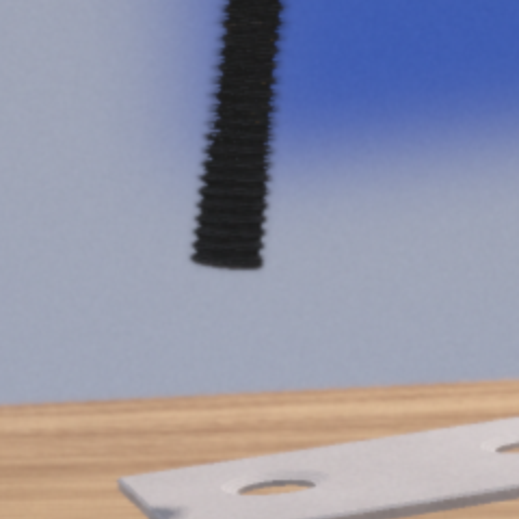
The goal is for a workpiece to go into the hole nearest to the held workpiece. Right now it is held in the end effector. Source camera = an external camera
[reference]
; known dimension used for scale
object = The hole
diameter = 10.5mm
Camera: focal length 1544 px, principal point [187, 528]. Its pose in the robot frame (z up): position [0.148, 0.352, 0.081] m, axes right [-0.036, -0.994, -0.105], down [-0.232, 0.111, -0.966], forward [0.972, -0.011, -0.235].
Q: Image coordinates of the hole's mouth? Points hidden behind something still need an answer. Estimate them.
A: [275, 482]

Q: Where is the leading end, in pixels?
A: [226, 264]

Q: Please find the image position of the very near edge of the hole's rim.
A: [276, 490]

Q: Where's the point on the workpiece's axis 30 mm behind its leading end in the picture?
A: [252, 20]

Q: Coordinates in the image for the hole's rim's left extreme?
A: [235, 485]

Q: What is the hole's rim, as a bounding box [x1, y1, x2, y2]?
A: [236, 473, 314, 491]

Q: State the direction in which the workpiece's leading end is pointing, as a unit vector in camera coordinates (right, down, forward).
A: [-0.10, 0.95, 0.30]

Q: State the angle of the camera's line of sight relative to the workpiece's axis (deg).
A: 82°

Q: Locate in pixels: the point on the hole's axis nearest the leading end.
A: [254, 262]

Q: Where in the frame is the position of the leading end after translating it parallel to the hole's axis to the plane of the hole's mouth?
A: [247, 481]

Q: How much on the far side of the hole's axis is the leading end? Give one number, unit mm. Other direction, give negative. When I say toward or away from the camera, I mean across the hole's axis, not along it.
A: 2.3

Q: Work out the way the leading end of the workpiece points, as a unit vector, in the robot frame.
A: [0.08, 0.20, -0.98]

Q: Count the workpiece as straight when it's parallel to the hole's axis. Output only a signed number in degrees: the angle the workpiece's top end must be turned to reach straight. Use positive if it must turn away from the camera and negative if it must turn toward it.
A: 4

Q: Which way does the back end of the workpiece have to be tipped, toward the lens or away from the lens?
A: Away from the lens

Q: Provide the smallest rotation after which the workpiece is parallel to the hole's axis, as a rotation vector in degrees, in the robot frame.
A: [-12, 5, 0]

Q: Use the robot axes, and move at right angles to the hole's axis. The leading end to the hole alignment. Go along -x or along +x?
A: -x

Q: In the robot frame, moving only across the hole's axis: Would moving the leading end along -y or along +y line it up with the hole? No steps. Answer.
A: -y

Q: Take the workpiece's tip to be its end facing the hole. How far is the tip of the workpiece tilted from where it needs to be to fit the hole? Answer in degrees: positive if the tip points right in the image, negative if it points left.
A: -12°

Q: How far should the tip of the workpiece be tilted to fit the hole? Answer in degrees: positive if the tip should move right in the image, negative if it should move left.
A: +12°
